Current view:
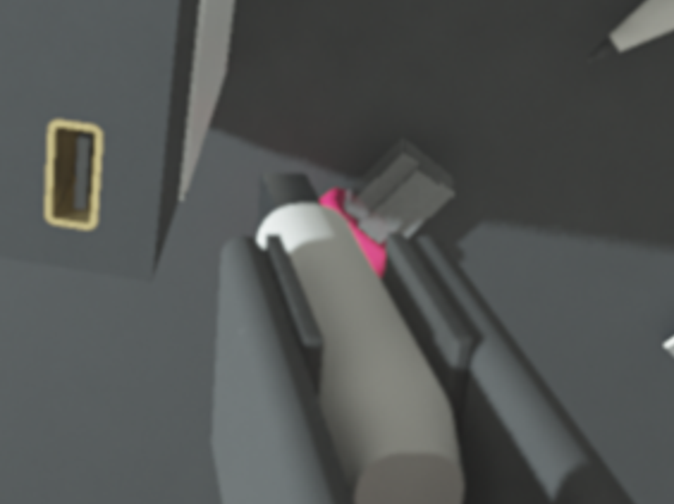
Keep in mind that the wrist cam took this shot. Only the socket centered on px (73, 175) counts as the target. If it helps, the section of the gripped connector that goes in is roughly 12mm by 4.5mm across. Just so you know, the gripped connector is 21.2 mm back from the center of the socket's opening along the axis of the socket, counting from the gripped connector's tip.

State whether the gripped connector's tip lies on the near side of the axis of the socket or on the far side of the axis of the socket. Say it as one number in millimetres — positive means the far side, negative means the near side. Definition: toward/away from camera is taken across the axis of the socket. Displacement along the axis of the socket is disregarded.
-13.6
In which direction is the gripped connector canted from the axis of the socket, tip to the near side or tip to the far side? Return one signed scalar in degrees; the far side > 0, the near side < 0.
10.4
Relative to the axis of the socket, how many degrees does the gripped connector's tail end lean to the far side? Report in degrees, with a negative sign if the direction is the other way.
-10.4
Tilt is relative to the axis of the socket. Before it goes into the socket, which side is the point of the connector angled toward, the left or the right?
It's angled toward the left.
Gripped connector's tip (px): (279, 230)
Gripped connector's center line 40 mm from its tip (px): (371, 458)
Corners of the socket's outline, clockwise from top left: (54, 125), (96, 131), (90, 224), (50, 218)
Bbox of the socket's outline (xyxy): [50, 125, 96, 224]
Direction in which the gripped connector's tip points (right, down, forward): [0.00, -0.39, 0.92]
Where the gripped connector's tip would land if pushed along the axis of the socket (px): (294, 141)
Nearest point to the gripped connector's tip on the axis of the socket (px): (26, 264)
